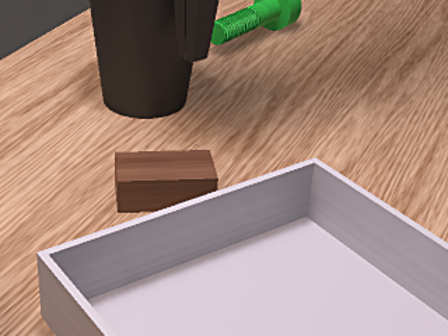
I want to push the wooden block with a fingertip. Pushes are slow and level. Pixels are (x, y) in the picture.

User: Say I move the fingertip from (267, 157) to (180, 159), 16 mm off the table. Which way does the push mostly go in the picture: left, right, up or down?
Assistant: left

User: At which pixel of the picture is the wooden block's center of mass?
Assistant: (164, 180)

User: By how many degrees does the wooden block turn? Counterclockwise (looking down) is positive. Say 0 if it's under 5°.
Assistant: 24
